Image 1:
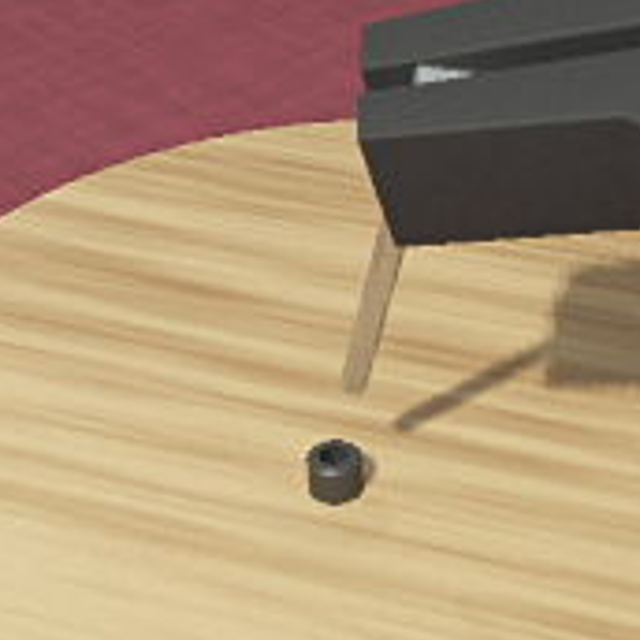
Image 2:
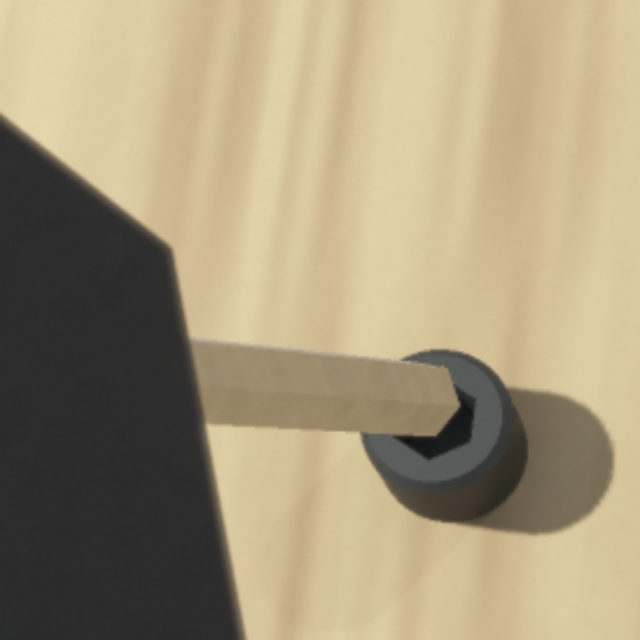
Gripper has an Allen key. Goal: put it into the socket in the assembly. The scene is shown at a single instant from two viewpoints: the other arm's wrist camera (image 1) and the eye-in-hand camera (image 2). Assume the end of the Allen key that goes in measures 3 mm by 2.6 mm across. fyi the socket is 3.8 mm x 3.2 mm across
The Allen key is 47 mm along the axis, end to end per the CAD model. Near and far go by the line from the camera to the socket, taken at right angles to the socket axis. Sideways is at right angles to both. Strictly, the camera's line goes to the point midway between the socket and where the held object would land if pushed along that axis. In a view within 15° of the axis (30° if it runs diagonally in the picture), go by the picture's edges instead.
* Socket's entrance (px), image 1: [334, 455]
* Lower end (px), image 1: [352, 386]
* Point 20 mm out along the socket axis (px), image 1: [323, 305]
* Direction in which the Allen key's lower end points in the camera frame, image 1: [-0.15, 0.51, 0.85]
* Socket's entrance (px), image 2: [434, 417]
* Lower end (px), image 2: [424, 399]
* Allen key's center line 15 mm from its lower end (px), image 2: [243, 384]
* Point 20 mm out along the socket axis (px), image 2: [335, 237]
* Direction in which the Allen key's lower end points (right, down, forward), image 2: [0.60, 0.05, 0.80]
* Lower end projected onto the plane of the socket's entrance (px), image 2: [463, 469]
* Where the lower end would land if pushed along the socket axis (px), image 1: [356, 451]
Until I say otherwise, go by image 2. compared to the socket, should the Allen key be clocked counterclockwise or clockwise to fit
clockwise
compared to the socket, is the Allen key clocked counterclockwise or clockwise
counterclockwise
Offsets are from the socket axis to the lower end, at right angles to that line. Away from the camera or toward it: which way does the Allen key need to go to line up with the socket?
away
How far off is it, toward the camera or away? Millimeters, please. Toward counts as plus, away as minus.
+2.6 mm
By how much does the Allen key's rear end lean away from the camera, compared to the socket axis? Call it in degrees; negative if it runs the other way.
-8
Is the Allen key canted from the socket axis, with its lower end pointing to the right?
Yes
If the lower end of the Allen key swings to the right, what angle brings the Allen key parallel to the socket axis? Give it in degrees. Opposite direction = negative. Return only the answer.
-19
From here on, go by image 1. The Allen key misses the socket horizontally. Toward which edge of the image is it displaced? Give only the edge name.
right
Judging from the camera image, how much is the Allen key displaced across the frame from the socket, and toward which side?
2.5 mm toward the right
